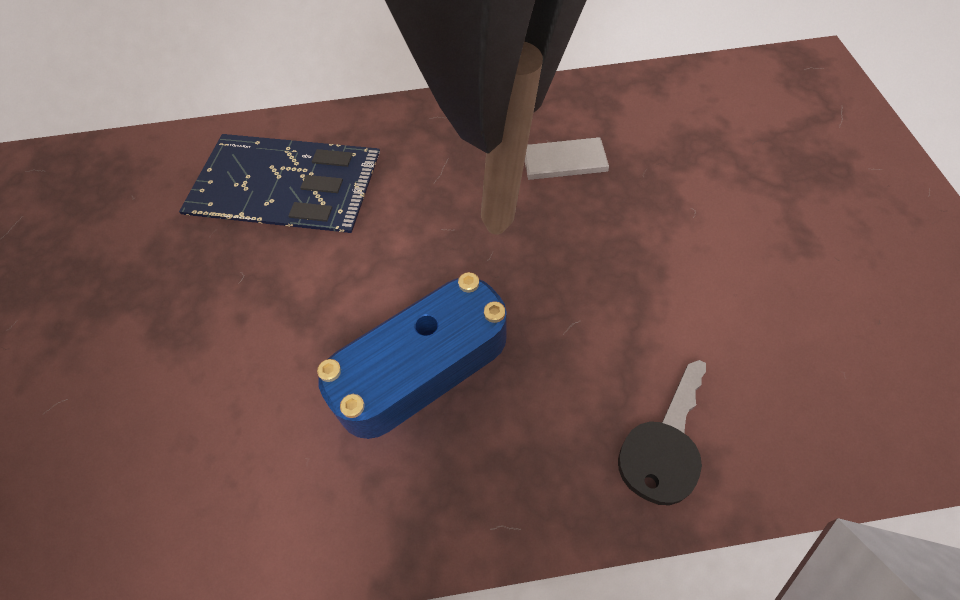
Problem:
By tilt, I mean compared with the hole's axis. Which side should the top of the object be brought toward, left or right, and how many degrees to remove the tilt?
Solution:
Left, 4.5°
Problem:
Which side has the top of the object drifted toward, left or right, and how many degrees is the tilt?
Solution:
Right, 4.5°
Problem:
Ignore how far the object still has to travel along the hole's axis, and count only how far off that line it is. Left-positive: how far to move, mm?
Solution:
19.6 mm
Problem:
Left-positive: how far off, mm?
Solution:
-19.6 mm
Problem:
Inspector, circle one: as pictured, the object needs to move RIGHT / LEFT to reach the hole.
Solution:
Left
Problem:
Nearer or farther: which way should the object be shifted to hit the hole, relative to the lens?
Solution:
Farther
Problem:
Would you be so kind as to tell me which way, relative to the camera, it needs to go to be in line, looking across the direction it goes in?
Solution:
Away from the camera
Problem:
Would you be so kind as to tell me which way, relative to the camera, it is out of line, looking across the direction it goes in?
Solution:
Toward the camera
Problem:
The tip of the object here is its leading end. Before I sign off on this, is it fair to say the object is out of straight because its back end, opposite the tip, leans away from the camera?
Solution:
No
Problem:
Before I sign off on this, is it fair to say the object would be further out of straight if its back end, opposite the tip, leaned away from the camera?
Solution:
No
